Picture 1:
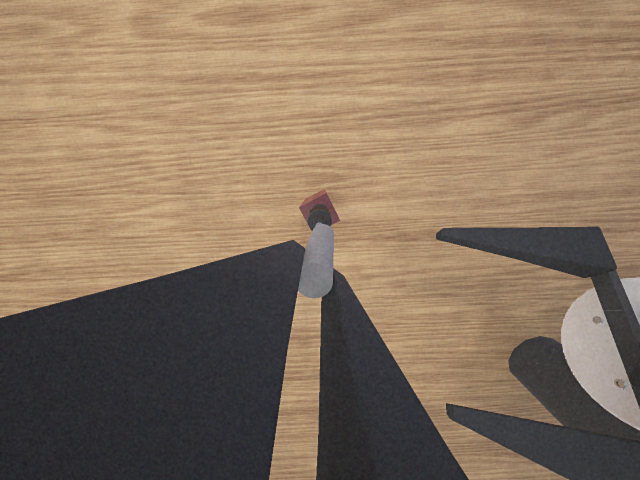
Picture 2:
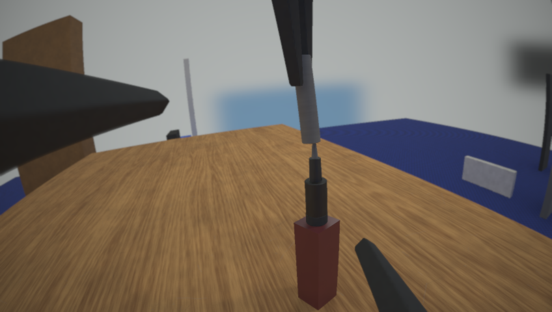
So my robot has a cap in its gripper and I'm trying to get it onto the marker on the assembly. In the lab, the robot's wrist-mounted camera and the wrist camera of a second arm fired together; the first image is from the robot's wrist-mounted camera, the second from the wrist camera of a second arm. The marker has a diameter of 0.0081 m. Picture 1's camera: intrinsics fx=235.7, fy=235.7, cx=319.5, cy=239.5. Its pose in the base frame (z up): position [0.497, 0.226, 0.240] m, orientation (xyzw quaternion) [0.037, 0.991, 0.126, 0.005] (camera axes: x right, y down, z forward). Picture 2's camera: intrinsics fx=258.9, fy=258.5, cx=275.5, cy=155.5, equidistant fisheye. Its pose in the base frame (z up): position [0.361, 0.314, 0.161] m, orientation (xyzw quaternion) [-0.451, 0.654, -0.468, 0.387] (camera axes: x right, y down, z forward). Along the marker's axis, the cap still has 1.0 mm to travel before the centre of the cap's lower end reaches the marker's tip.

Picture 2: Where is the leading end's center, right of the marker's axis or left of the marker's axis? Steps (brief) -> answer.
Leading end at [311, 142], marker at [314, 142]
Gap along the axis ≈ 1.0 mm
Pushed straight on, it lands at [311, 143]
Its miss has a component of 2.7 px left
Scale that way ≈ 1.68 px/mm
Offset = 2.7 / 1.68 = 1.6 mm
Answer: Left

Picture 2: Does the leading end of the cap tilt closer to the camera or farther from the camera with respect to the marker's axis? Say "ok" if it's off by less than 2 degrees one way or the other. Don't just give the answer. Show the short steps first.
If it were straight, the cap would be seen about 77° from end-on
It's seen about 80° from end-on
Its back end leans 80 - 77 = 3° farther from the camera, so its leading end points closer to the camera
Answer: Closer

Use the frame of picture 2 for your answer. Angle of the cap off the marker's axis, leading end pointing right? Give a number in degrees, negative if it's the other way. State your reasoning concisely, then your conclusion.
Leading end at [311, 142]
30 mm back along its center line: [305, 91]
If it were straight, that would be at [308, 91]
The difference has a component of 2.6 px left
At about 1.74 px/mm, that's 2.6 / 1.74 = 1.5 mm
Its back end leans asin(1.5 / 30) = 3° that way, so its leading end points right
Answer: 3

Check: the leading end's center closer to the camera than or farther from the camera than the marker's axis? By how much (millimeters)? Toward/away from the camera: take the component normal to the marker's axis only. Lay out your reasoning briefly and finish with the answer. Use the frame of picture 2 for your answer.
Picture 2: leading end at [311, 142], marker at [314, 142]
Picture 1: leading end at [322, 235], marker at [319, 229]
Let g be the gap along the axis, d the offset away from picture 2's camera, and s the offset to the right in picture 2
s ≈ -1.6 mm
In picture 2 it looks 0.4 mm out along the axis: 0.98 g + 0.22 d = 0.4
In picture 1 it looks 1.8 mm across the axis (right is positive): -0.94 d + 0.33 s = 1.8
Solving: g = 1.0 mm, d = -2.5 mm
Answer: 2.5 mm closer
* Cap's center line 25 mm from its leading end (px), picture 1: [319, 251]
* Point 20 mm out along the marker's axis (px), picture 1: [319, 240]
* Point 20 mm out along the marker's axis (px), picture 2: [312, 109]
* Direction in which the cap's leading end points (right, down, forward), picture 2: [0.13, 0.97, 0.21]
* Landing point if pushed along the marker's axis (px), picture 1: [322, 234]

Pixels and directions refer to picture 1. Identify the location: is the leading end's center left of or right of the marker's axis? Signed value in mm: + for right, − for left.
1.7

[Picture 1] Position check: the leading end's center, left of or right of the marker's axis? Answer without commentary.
Right
